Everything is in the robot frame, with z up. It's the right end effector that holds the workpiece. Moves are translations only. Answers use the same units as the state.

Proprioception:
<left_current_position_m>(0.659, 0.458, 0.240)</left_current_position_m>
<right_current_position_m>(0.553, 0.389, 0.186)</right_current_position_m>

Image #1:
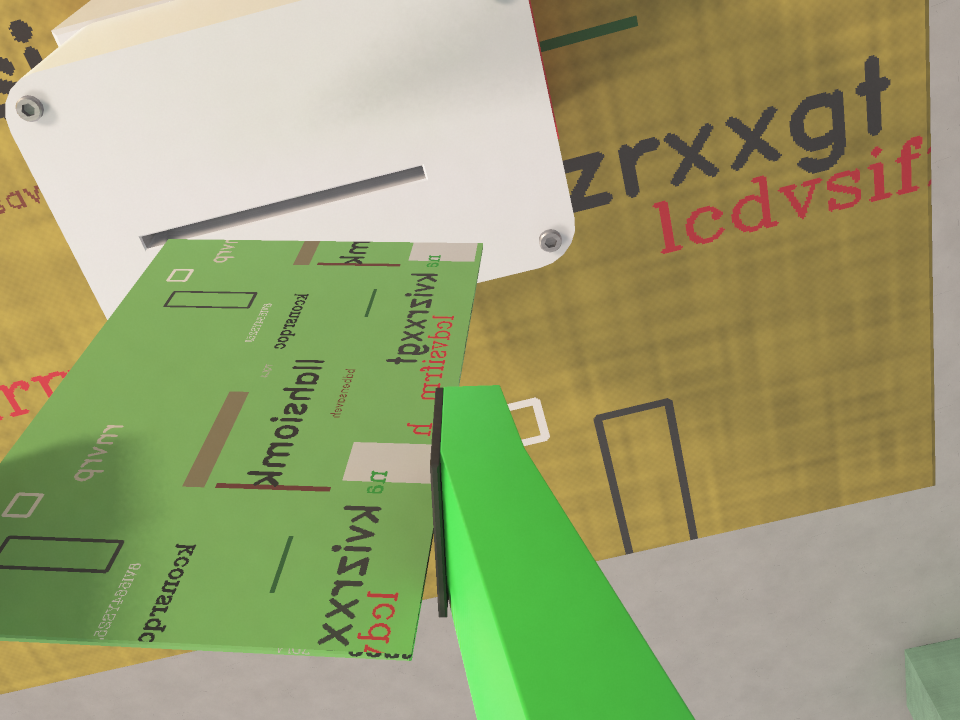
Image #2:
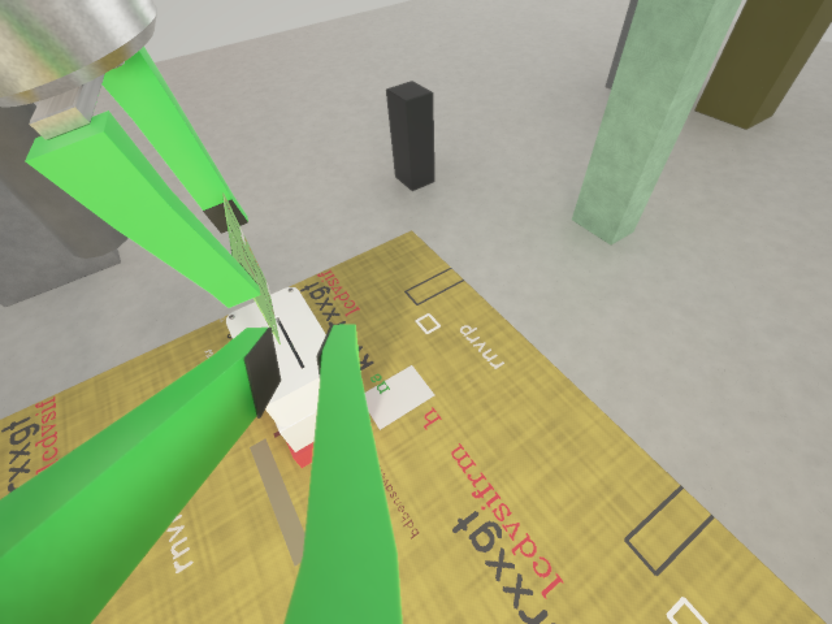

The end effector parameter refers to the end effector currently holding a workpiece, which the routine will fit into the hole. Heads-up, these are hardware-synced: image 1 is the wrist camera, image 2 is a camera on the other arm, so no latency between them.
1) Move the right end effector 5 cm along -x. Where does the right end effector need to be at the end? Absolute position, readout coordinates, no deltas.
(0.503, 0.389, 0.186)
